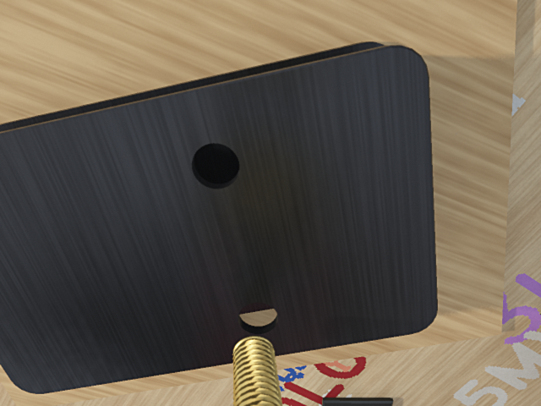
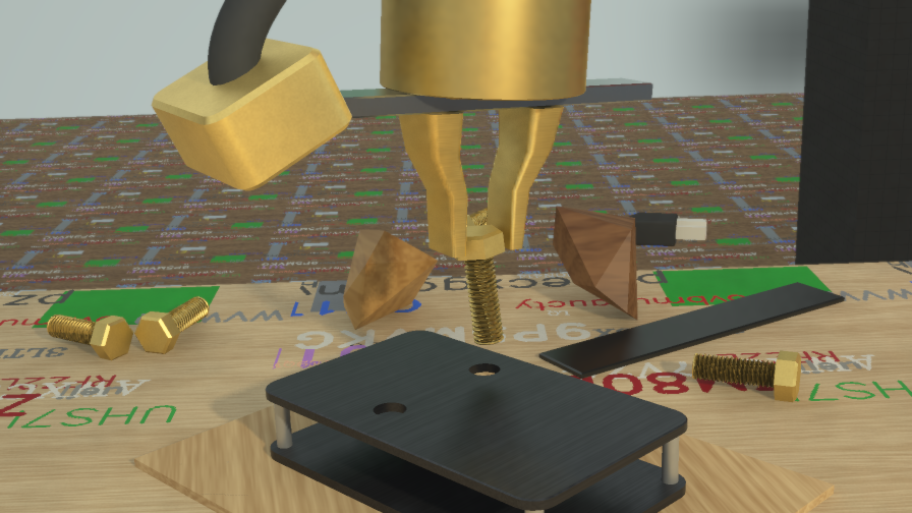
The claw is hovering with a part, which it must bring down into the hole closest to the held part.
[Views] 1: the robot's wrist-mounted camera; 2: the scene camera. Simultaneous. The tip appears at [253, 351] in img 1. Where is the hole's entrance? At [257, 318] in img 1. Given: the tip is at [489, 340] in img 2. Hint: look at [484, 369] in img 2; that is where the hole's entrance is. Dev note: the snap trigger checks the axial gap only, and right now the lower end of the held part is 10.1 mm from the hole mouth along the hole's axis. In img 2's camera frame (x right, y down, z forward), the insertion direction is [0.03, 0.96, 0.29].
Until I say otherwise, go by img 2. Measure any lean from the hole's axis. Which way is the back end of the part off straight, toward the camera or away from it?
Away from the camera, by 1.7°.
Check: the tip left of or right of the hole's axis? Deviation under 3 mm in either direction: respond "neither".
neither
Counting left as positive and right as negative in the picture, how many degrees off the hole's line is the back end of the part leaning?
5.6°
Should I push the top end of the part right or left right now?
Right
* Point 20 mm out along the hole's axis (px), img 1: [256, 381]
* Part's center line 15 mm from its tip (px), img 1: [257, 402]
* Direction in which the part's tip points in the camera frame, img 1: [-0.08, -0.36, 0.93]
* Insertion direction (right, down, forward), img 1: [0.00, -0.42, 0.91]
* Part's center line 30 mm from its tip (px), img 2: [477, 252]
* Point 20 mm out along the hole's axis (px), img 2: [483, 311]
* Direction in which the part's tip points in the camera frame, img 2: [0.13, 0.96, 0.26]
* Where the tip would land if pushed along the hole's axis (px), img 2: [489, 369]
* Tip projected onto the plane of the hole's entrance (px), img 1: [254, 323]
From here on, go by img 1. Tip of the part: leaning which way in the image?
Left
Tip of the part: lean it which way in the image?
Right
